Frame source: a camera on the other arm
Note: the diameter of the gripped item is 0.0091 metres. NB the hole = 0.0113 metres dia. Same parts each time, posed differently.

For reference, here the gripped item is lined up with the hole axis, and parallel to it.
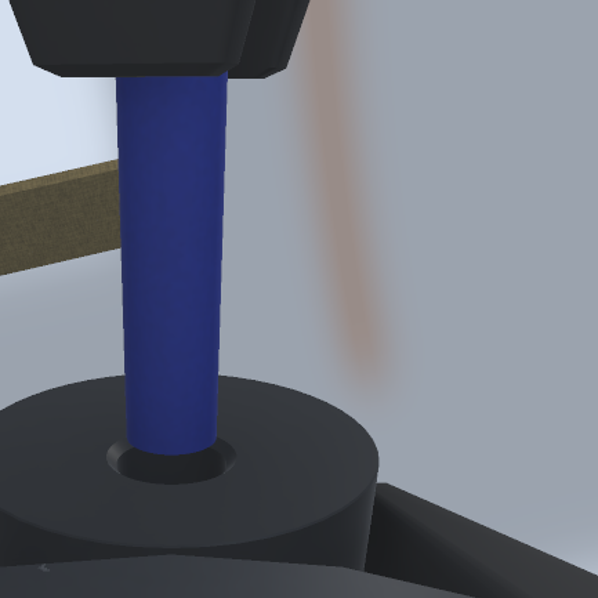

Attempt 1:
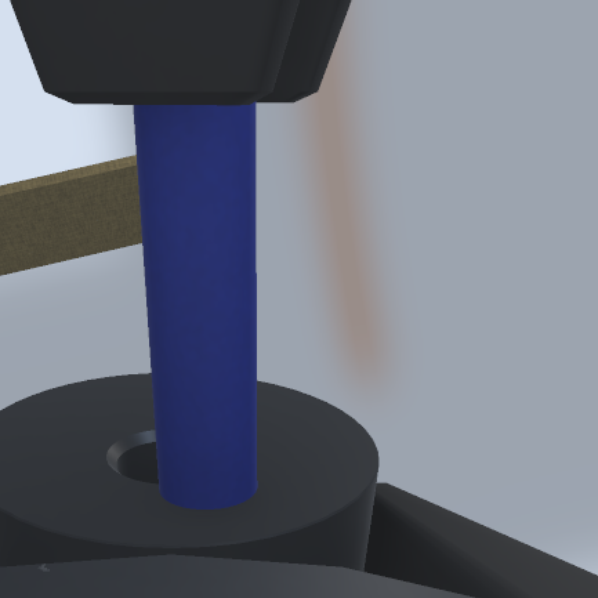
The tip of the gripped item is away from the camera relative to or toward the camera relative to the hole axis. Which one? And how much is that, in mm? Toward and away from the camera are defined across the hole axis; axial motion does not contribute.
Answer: toward, 7.8 mm
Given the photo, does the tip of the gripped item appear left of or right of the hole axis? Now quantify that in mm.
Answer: right, 3.6 mm
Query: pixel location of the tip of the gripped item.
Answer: (208, 486)
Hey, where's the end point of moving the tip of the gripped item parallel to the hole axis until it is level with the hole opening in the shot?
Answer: (207, 491)

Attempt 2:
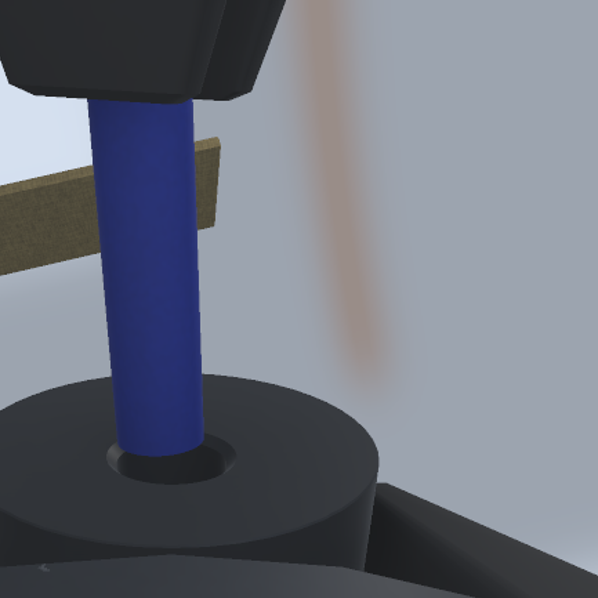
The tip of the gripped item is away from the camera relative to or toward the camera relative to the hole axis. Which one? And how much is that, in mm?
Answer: away, 2.4 mm
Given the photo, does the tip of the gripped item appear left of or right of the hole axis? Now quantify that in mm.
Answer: left, 1.1 mm
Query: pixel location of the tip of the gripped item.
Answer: (160, 439)
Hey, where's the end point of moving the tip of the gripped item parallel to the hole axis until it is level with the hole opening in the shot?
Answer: (160, 445)
